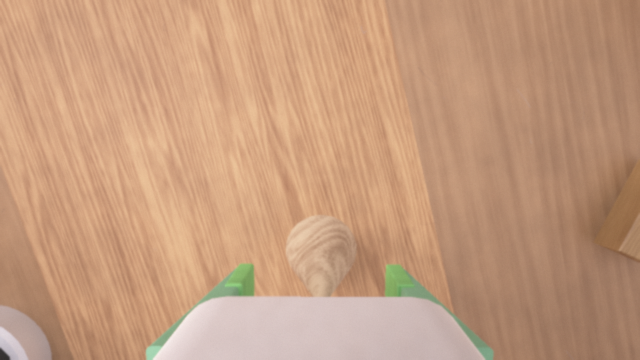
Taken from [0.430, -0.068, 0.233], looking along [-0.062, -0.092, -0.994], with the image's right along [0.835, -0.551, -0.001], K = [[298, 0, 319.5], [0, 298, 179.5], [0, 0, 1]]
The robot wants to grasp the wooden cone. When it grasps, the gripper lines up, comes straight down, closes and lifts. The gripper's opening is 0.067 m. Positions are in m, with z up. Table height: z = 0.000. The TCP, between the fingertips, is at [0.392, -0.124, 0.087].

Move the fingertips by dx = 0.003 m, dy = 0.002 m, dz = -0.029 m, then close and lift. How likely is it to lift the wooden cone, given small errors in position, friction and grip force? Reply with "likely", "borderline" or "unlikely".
unlikely

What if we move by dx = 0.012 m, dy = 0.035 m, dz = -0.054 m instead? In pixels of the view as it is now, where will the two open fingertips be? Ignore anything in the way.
[257, 194] and [356, 194]

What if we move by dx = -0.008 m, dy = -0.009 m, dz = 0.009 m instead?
[247, 312] and [384, 313]

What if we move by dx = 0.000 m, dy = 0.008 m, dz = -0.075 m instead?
[270, 227] and [358, 227]

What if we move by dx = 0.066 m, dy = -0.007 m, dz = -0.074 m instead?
[353, 196] and [443, 196]
